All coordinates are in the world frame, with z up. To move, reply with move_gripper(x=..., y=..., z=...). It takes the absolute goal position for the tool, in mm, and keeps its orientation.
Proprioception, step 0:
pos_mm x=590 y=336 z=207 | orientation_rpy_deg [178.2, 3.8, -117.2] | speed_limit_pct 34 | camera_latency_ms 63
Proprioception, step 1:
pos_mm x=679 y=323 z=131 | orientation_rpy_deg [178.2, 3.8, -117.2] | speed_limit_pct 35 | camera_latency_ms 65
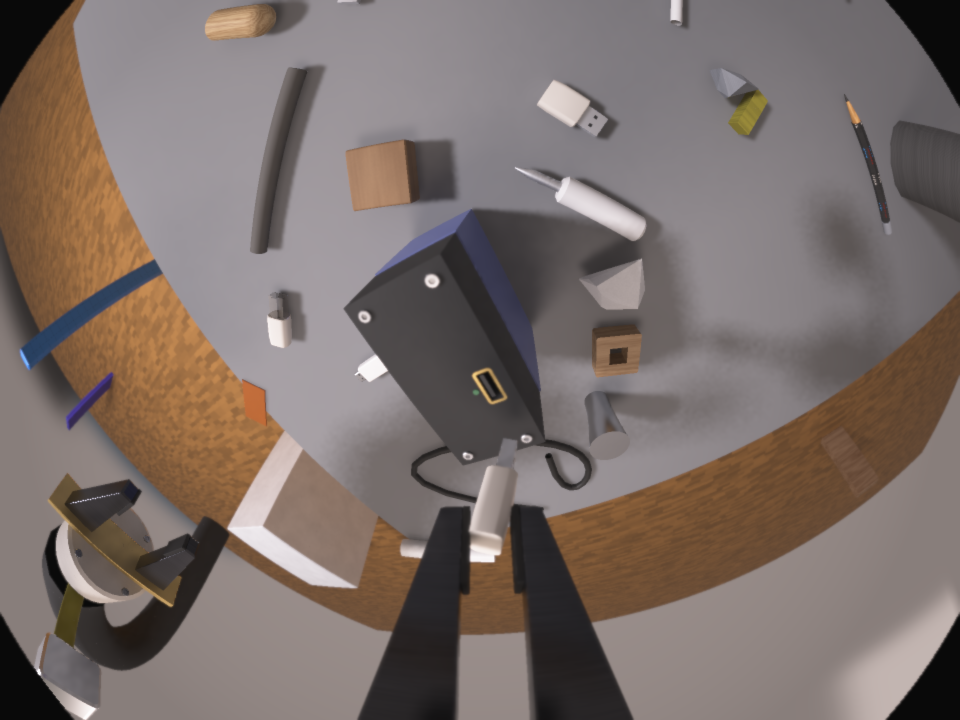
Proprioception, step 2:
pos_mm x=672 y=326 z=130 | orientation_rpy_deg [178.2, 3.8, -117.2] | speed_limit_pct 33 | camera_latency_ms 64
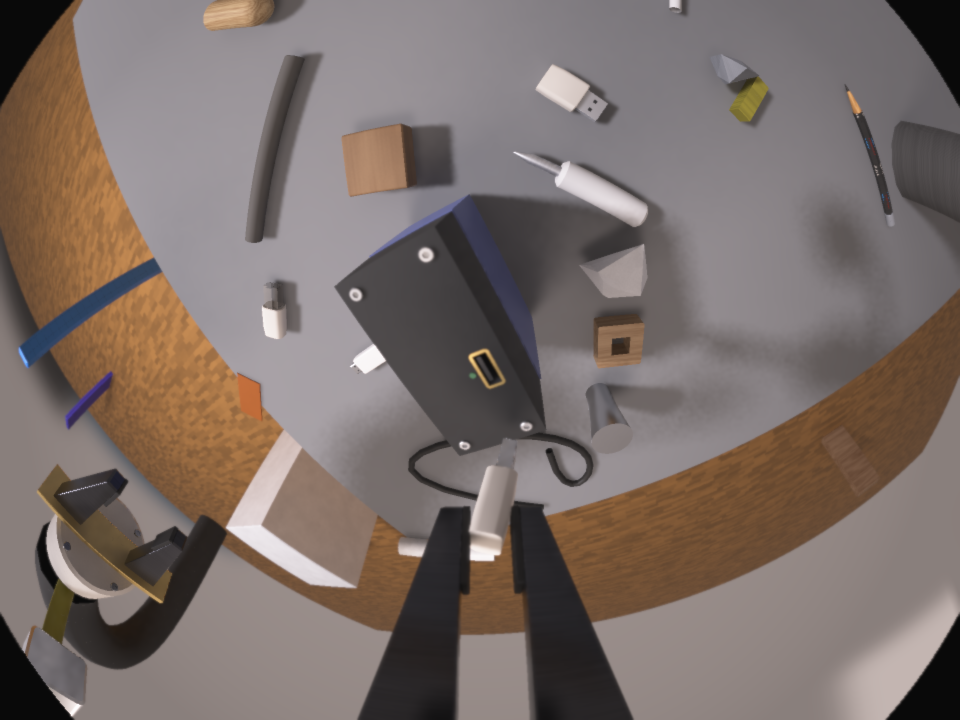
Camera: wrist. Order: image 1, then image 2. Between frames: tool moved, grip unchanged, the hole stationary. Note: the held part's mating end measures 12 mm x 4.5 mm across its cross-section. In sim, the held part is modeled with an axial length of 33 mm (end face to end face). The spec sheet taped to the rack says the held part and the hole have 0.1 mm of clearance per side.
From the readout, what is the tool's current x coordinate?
672 mm
